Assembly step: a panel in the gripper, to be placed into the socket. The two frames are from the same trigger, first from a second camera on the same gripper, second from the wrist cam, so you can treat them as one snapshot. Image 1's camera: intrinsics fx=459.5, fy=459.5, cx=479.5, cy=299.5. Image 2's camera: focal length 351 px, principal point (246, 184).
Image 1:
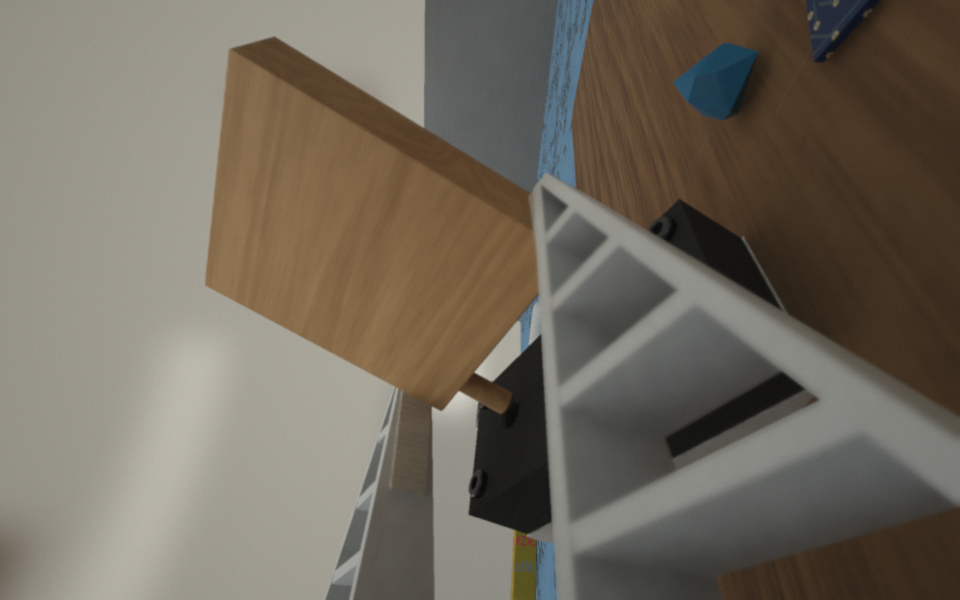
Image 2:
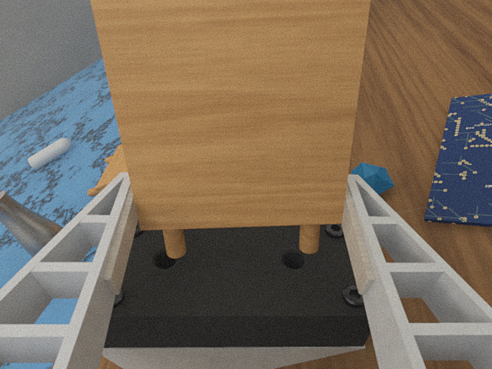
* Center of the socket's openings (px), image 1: (557, 373)
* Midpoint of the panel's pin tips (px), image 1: (552, 358)
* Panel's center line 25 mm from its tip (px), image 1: (452, 302)
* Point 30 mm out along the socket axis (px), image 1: (438, 319)
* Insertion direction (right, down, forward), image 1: [0.87, 0.42, 0.28]
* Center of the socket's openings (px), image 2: (230, 258)
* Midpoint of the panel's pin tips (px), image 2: (242, 251)
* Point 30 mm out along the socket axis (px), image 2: (229, 184)
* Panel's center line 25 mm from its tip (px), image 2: (239, 179)
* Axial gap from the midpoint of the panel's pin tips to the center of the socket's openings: 0.0041 m
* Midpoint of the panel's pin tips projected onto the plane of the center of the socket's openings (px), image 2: (242, 259)
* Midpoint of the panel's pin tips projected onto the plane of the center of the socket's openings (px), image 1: (568, 366)
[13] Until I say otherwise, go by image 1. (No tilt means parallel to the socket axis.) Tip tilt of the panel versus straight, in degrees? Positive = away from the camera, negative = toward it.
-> -9°
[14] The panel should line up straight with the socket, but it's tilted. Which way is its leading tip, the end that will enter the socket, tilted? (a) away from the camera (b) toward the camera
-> b
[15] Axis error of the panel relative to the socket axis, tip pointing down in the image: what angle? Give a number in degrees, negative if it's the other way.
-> 5
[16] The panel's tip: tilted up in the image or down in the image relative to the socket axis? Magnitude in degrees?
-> 5° down
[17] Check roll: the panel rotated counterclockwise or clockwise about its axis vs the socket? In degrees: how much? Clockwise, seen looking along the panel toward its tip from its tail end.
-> 0°
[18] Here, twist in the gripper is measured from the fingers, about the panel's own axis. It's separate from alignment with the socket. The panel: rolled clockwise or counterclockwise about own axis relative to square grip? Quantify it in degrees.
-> 0°
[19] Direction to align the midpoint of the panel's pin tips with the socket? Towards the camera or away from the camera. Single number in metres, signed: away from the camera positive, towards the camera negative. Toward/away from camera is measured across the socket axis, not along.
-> 0.0030
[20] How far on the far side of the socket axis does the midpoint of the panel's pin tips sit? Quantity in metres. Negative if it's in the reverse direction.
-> -0.0030
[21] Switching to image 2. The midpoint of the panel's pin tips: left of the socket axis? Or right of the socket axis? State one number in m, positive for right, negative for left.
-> 0.0039
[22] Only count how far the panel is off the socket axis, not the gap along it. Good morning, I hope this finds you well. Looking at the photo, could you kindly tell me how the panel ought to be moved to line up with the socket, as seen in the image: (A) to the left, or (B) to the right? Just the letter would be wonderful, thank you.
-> A
